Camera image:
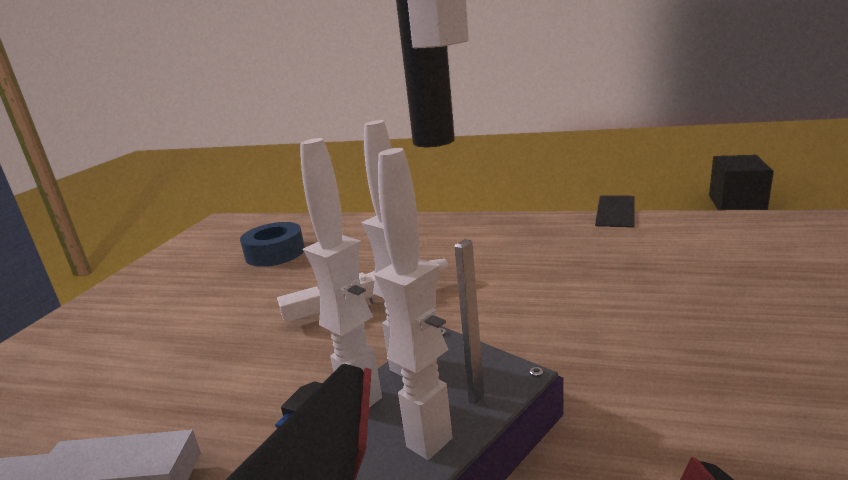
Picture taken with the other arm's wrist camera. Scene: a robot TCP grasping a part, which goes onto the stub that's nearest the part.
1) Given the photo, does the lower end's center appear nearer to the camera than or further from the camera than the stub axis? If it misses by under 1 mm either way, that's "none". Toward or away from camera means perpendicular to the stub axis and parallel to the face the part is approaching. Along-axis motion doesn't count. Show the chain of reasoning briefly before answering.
Lower end at (440, 44), stub at (463, 241)
Gap along the axis ≈ 56.0 mm
Pushed straight on, it lands at (458, 245)
Its miss has a component of 3.2 px nearer to the camera
Scale that way ≈ 1.37 px/mm
Offset = 3.2 / 1.37 = 2.3 mm
So: Nearer
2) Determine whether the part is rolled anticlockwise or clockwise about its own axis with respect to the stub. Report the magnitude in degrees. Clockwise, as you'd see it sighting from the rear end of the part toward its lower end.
4° anticlockwise
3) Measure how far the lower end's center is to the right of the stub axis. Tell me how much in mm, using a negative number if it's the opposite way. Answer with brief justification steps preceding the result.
Lower end at (440, 44), stub at (463, 241)
Gap along the axis ≈ 56.0 mm
Pushed straight on, it lands at (458, 245)
Its miss has a component of 5.0 px to the left
Scale that way ≈ 3.38 px/mm
Offset = 5.0 / 3.38 = 1.5 mm
So: -1.5
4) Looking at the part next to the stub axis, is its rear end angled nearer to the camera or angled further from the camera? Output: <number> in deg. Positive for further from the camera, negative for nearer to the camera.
0
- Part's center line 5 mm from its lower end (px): (439, 23)
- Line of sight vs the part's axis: 86°
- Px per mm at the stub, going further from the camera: 1.4
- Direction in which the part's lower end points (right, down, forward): [0.11, 0.91, 0.40]
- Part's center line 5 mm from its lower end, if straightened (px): (439, 23)
